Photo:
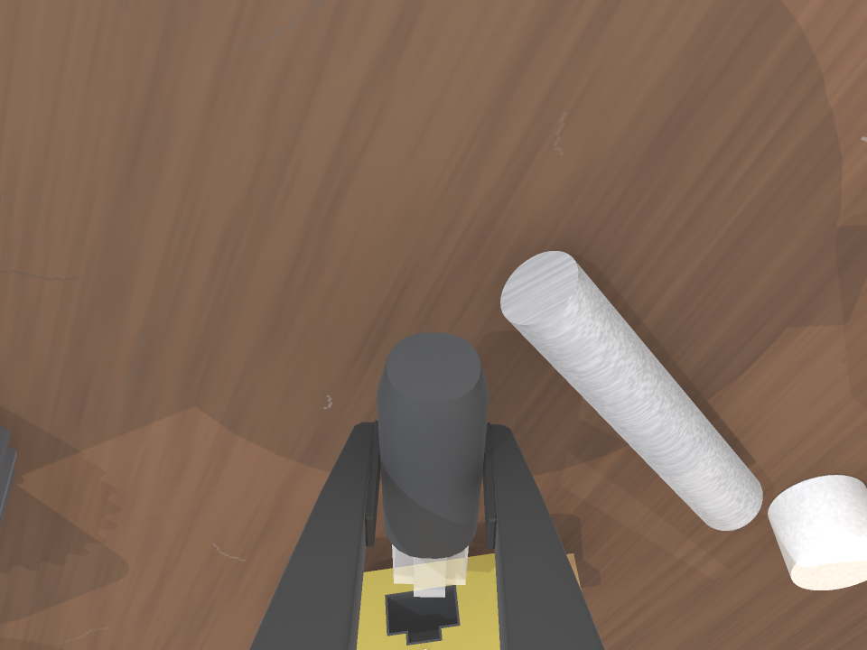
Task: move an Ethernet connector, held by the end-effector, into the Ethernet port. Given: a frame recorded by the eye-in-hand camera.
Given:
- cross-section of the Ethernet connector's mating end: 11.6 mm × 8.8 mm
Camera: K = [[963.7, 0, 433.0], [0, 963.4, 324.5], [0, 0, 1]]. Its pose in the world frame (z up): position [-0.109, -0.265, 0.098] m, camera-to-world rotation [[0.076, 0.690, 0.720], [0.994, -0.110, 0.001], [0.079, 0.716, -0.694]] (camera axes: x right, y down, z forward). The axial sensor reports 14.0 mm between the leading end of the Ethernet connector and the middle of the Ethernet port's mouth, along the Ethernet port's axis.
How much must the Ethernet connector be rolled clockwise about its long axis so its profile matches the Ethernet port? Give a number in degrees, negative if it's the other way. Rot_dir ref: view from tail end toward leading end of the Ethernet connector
-6

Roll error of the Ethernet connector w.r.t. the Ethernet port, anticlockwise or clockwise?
clockwise

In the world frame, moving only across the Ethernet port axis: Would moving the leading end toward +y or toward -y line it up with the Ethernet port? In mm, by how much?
-y, 3.5 mm

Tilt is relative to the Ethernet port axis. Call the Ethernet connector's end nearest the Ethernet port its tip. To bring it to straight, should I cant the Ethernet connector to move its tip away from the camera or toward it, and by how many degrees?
Tip toward the camera, 5°

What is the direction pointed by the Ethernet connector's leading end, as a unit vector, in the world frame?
[0.99, -0.08, -0.06]

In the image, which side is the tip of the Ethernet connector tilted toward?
Left

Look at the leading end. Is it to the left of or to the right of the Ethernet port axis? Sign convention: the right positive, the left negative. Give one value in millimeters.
3.5

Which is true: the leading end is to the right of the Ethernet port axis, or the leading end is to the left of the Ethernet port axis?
right

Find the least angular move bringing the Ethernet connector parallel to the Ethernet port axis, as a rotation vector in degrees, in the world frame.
[0, -4, 9]

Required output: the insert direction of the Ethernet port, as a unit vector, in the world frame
[1.00, 0.07, 0.00]

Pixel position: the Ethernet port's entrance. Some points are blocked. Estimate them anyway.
(421, 610)

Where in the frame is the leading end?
(429, 566)

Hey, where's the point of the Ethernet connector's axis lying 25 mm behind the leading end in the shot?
(431, 486)

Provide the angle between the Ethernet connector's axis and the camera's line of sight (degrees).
27°

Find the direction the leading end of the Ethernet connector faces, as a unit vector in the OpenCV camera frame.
[-0.01, 0.65, 0.76]

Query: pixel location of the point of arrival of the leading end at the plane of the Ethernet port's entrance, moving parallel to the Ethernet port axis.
(441, 606)
